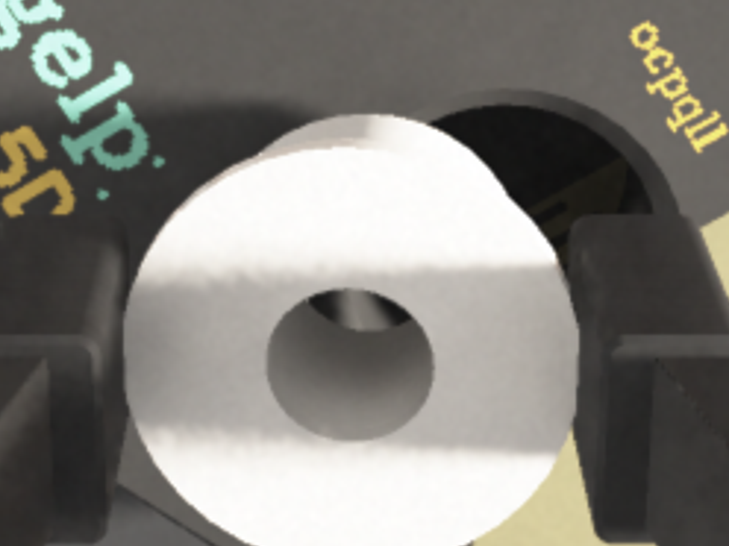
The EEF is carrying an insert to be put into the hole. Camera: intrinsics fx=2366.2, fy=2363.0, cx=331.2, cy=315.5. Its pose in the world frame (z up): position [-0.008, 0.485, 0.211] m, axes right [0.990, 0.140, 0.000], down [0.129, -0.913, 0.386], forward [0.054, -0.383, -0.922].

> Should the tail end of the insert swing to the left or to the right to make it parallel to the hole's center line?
right
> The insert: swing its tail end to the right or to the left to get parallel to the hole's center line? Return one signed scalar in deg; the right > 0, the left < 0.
5
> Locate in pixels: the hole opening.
[502, 264]
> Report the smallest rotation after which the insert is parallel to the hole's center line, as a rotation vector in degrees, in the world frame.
[-1, 4, 0]
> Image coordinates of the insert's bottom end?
[367, 260]
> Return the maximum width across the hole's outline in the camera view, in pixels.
319 px
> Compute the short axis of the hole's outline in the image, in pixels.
293 px
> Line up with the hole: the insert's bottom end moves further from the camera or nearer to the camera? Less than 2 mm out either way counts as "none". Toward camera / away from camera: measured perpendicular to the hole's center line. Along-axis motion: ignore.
further
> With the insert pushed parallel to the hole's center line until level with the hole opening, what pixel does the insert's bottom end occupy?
[367, 244]
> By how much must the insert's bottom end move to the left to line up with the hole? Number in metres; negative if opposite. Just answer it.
-0.0104
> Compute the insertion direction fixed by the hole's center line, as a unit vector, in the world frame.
[0.00, 0.00, -1.00]
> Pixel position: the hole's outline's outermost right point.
[661, 246]
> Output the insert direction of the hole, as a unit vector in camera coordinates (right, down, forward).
[0.00, -0.39, 0.92]
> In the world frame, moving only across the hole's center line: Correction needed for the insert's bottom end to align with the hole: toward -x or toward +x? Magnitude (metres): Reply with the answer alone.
+x, 0.0108 m
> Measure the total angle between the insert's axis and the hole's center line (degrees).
5 degrees
